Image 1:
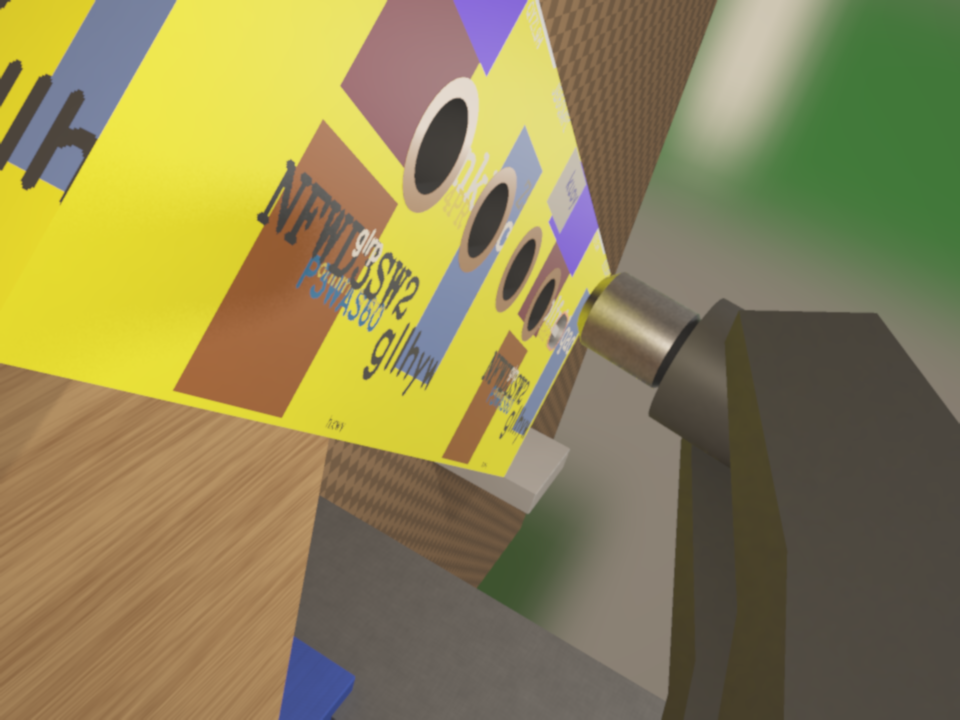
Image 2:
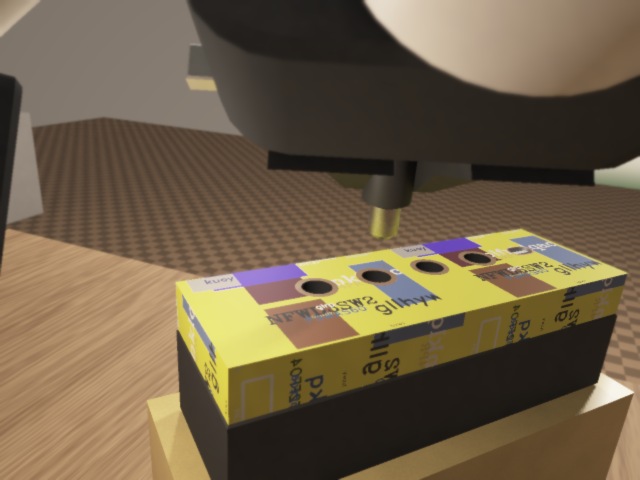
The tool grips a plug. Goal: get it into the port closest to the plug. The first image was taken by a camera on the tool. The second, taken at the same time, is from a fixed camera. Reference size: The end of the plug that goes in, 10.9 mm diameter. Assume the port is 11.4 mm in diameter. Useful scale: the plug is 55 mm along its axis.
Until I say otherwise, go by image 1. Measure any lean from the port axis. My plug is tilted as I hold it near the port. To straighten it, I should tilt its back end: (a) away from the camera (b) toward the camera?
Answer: a

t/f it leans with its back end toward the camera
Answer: true

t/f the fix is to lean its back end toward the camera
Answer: false

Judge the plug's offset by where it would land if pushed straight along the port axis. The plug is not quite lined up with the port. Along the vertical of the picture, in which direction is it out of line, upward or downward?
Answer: Downward

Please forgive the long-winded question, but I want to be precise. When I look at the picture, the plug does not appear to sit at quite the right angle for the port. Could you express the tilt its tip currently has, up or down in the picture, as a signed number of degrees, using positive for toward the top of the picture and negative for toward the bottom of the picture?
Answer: +5.4°

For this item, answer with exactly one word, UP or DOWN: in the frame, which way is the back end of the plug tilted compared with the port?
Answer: DOWN

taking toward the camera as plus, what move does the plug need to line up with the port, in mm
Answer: -4 mm

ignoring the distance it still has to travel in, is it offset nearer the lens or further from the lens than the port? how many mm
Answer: nearer the lens, 4 mm

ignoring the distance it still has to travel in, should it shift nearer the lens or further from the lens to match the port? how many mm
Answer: further from the lens, 4 mm
